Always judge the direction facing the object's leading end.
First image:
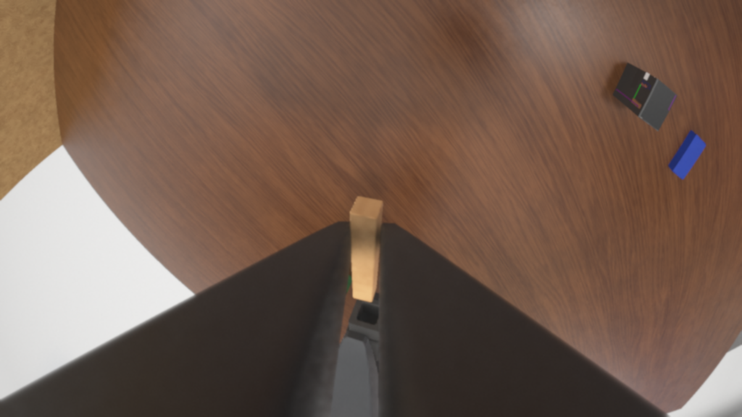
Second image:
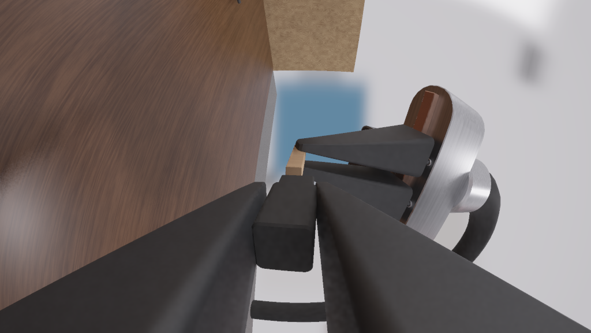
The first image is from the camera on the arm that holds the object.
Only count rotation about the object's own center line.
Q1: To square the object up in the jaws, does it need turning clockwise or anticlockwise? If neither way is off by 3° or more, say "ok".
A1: clockwise
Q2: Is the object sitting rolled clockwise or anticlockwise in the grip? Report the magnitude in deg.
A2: anticlockwise, 13.2°
